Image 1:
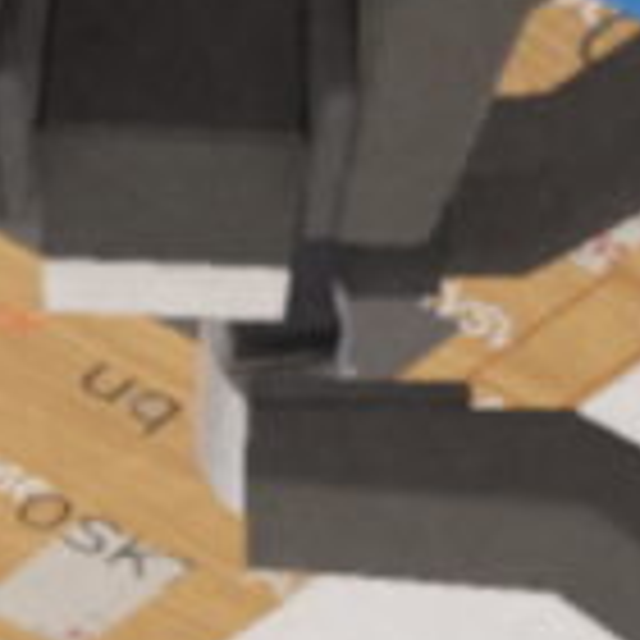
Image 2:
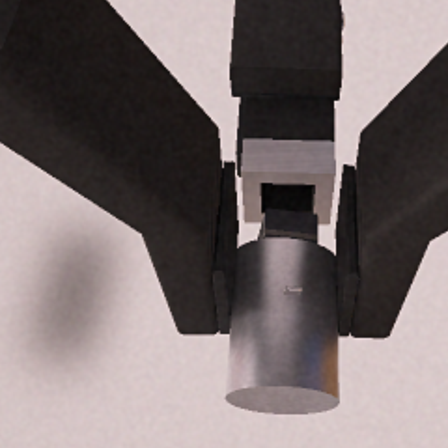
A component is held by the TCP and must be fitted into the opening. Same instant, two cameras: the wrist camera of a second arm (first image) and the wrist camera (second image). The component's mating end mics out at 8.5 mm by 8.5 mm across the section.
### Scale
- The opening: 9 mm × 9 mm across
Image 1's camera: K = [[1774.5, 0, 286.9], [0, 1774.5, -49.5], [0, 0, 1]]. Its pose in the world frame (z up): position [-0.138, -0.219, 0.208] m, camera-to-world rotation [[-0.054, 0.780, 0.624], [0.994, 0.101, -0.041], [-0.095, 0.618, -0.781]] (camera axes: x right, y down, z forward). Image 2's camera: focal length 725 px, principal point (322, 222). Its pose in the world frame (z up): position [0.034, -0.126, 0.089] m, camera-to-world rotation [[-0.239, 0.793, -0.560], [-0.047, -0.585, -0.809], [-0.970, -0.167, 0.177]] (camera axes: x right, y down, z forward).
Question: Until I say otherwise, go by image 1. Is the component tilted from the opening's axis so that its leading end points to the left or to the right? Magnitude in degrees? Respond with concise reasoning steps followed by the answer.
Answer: Leading end at (282, 285)
10 mm back along its center line: (273, 339)
If it were straight, that would be at (273, 339)
The difference has a component of 0.0 px to the right
At about 12.07 px/mm, that's 0.0 / 12.07 = 0.0 mm
Its tail end leans asin(0.0 / 10) = 0° that way
Answer: 0 degrees
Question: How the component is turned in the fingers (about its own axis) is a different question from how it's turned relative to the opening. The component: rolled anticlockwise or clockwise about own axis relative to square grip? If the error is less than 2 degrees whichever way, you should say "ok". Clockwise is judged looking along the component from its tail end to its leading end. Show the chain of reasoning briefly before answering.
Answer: Across its leading end, its midline runs from (231, 291) to (332, 279)
Square in the fingers, that would run from (230, 283) to (333, 287)
So it's rolled about 10° clockwise
Answer: Clockwise
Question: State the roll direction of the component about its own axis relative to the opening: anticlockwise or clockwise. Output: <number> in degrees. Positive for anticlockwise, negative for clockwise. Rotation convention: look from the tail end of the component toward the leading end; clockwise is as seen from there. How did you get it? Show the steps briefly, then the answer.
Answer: Across its leading end, its midline runs from (231, 291) to (332, 279)
Matched to the opening, that would run from (230, 283) to (333, 287)
So it's rolled about 10° clockwise
Answer: -10
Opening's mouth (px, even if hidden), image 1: (168, 210)
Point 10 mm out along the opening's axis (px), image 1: (165, 273)
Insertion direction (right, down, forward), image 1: [0.08, -0.60, -0.79]
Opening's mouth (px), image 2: (287, 199)
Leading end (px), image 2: (287, 224)
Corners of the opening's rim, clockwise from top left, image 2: (262, 184), (313, 185), (311, 213), (263, 212)
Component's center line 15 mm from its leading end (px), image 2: (285, 307)
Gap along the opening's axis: 11.4 mm
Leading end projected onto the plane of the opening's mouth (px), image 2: (288, 169)
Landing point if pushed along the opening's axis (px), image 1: (293, 215)
